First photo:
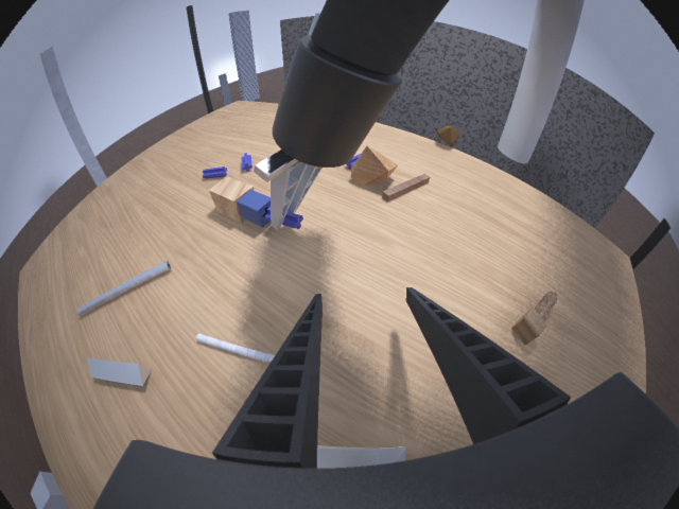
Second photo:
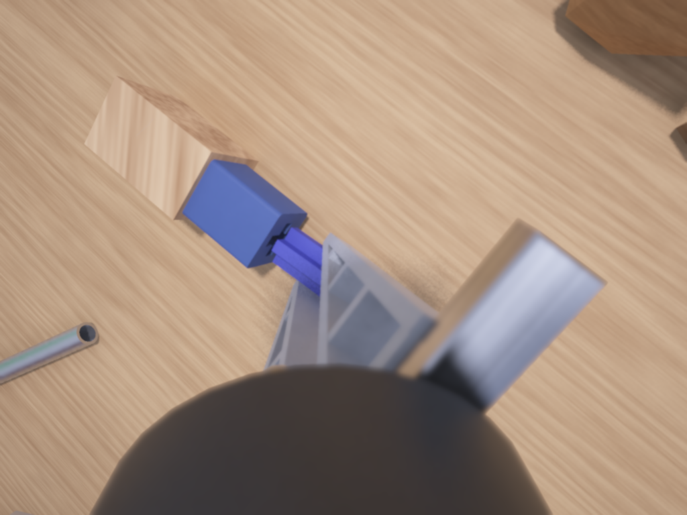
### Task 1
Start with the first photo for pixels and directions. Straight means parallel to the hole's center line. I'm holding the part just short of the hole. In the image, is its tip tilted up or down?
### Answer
Down

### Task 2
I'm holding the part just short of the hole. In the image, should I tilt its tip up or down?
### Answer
Up

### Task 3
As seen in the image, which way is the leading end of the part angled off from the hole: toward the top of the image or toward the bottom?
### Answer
bottom
